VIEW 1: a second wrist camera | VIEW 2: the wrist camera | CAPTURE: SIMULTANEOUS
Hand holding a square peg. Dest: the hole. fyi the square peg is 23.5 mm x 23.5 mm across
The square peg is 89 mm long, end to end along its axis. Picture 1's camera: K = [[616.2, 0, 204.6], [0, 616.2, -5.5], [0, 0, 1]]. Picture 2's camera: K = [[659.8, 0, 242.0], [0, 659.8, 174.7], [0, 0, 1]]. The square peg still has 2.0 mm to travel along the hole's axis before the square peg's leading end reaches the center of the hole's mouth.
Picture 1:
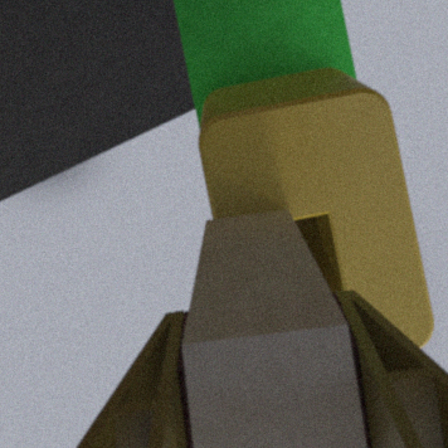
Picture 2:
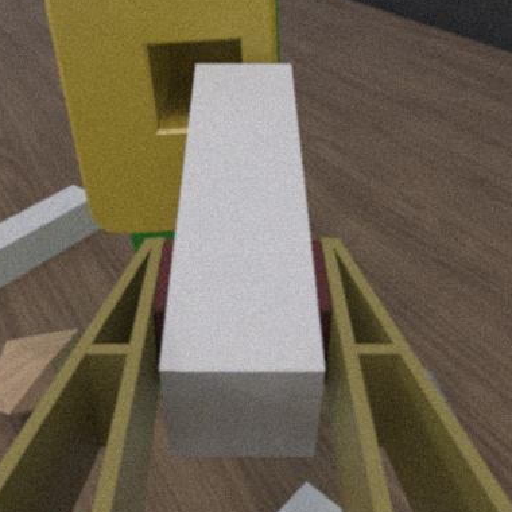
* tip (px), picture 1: (253, 258)
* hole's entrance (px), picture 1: (295, 263)
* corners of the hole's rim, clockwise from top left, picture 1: (246, 230), (328, 214), (345, 297), (262, 313)
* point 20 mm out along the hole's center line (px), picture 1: (305, 297)
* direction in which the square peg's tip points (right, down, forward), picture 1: [0.04, 0.16, 0.99]
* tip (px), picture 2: (243, 104)
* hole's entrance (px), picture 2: (198, 87)
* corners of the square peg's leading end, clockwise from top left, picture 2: (196, 64), (291, 64), (287, 141), (199, 141)
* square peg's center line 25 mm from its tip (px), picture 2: (243, 163)
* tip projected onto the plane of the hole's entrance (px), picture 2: (243, 101)
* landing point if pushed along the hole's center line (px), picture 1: (252, 255)

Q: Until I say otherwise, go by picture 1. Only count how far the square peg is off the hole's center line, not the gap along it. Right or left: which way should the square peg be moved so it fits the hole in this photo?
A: right

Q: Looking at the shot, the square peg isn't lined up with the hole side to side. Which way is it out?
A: Left

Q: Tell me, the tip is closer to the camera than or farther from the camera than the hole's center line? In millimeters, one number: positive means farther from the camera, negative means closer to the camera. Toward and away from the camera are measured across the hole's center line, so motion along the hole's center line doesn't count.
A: -4.7

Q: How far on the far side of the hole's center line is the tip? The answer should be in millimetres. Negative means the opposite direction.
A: -4.7

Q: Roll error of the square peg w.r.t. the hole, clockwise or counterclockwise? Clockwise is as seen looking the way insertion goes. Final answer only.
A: clockwise

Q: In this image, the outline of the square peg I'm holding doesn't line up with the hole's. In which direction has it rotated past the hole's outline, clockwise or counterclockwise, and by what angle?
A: Clockwise, 4°.

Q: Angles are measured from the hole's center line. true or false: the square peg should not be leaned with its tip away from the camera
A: true

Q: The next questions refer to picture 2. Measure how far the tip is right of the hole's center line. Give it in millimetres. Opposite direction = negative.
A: 12.0
